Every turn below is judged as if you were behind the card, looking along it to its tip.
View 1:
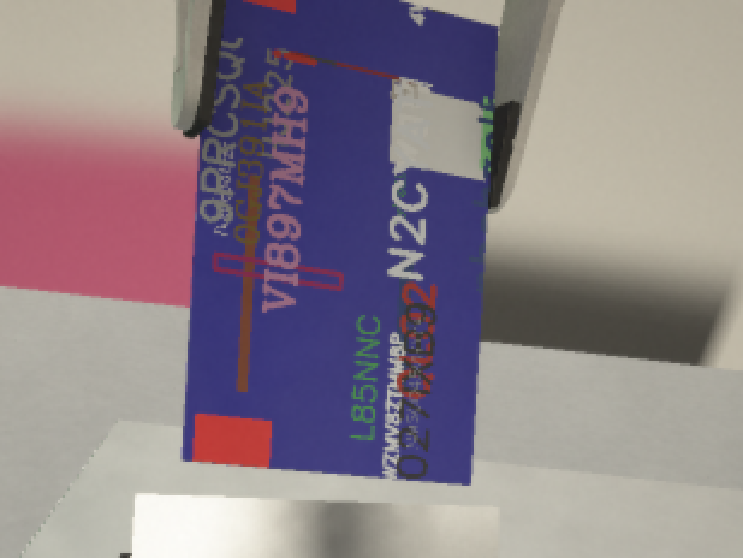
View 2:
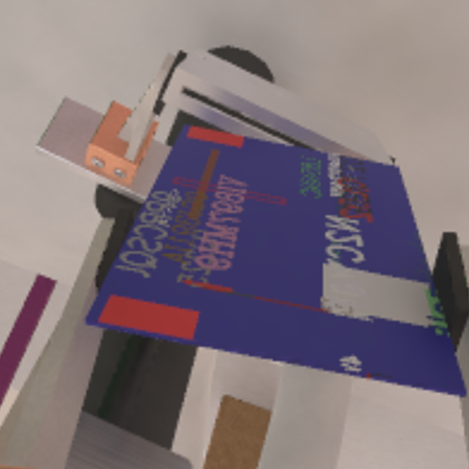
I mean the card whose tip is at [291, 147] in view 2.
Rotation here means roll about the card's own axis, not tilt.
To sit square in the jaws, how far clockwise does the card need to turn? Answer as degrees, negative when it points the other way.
-8

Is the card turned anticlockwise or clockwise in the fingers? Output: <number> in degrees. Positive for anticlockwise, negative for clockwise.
-8
